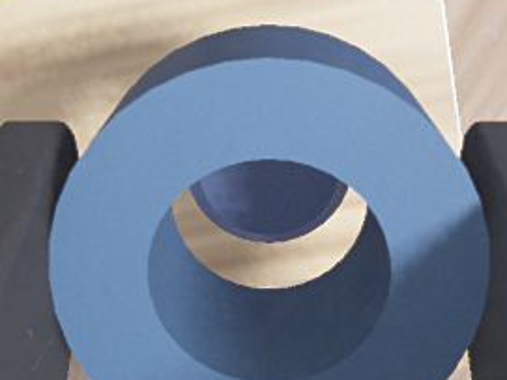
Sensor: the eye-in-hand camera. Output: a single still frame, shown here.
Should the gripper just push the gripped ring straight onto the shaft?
Yes. It's lined up and straight, so slide it straight on.
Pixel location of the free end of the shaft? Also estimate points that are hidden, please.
[269, 169]
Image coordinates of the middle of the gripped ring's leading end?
[269, 199]
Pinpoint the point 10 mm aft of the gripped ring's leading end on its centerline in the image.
[269, 235]
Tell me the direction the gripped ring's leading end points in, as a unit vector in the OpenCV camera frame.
[0.00, -0.27, 0.96]
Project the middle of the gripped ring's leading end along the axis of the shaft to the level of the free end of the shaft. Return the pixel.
[269, 170]
